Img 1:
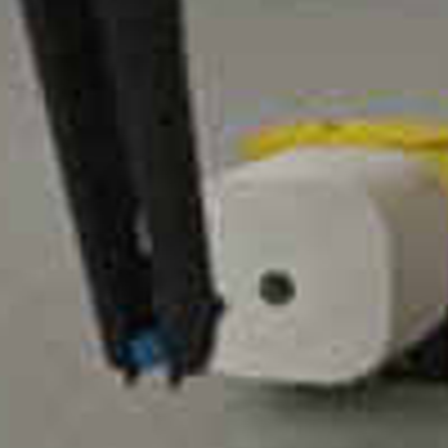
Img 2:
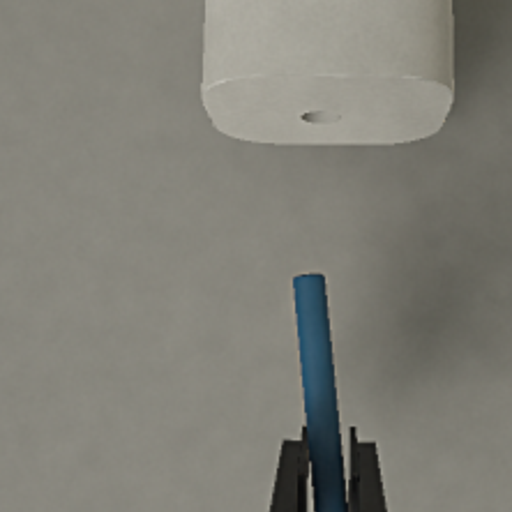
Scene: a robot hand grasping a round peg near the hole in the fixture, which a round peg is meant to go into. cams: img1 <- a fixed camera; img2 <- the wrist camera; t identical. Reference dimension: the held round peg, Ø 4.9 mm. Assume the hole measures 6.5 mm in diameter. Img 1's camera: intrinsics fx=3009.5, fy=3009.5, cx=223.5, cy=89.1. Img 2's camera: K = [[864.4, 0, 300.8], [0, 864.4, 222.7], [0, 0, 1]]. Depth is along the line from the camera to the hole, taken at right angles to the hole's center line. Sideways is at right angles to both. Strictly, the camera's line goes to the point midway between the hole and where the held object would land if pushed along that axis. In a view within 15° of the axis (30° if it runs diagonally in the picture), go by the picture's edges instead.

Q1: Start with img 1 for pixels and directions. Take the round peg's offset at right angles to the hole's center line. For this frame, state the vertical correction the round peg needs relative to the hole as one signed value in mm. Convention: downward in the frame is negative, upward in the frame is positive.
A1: -2.3 mm
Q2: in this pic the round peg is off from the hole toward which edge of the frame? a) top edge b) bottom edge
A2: a
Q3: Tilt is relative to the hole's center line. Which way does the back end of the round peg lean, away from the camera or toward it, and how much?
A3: Toward the camera, 6 degrees.
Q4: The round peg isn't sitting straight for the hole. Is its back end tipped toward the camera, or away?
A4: Toward
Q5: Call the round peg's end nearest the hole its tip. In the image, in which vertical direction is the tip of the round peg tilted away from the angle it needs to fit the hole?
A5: Up
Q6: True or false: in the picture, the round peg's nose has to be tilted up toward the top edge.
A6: False
